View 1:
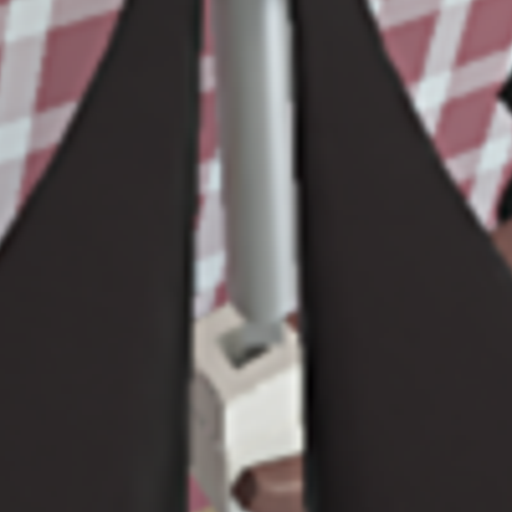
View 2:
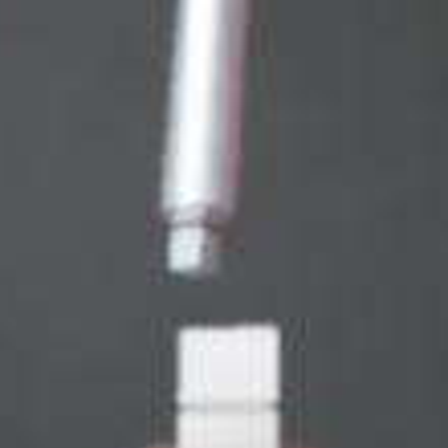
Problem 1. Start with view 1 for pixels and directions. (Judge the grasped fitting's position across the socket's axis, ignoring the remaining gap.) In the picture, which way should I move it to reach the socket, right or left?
left

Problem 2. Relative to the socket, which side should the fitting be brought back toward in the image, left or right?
Left

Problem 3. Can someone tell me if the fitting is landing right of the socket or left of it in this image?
It's landing right of it.

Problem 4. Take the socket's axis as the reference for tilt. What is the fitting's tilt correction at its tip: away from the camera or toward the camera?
The tip needs 2° away from the camera.

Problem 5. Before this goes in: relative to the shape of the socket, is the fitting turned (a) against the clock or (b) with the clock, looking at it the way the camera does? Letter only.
b

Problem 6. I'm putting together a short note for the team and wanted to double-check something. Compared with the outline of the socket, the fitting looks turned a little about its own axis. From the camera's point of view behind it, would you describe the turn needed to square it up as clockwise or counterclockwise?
Counterclockwise

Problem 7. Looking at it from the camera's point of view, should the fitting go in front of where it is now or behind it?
behind
